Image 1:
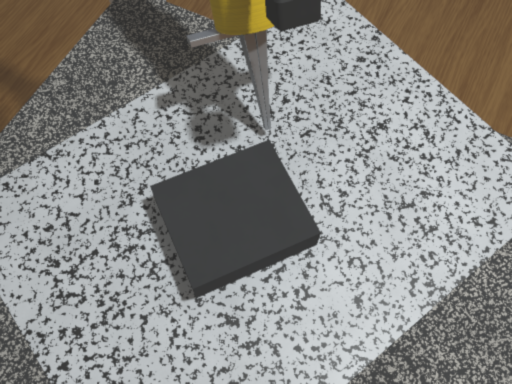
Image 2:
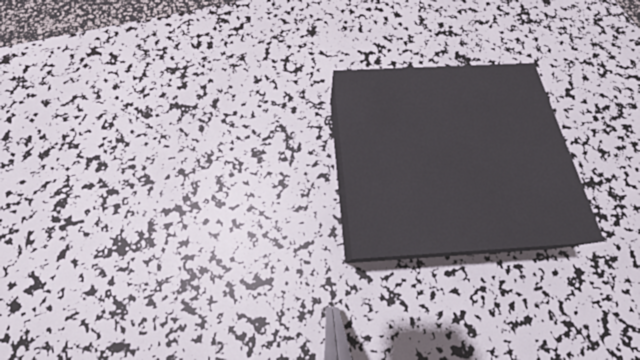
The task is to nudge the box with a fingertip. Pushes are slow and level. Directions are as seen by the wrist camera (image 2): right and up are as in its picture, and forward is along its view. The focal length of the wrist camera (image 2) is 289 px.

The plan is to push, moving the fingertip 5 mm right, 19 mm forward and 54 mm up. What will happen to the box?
It slides along with almost no turn.
